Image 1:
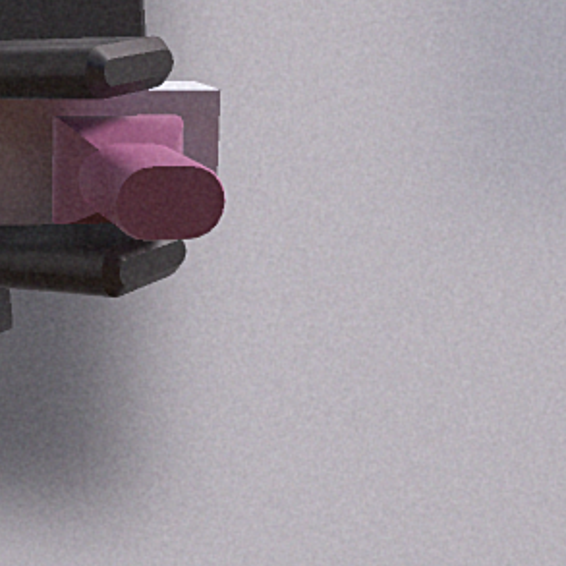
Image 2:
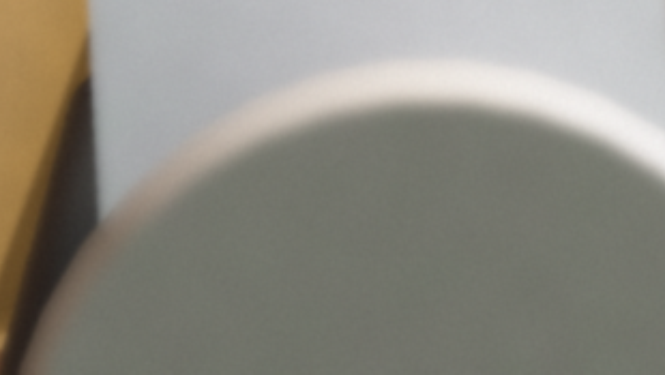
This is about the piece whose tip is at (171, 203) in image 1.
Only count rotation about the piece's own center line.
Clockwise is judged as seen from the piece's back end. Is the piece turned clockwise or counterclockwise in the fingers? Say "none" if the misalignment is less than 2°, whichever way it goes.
Counterclockwise

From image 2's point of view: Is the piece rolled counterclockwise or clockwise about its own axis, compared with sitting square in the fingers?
Counterclockwise

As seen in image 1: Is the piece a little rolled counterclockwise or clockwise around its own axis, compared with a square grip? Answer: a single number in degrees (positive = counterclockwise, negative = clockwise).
-6

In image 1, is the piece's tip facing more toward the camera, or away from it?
Toward

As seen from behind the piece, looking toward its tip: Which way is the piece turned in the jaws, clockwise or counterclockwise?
Counterclockwise
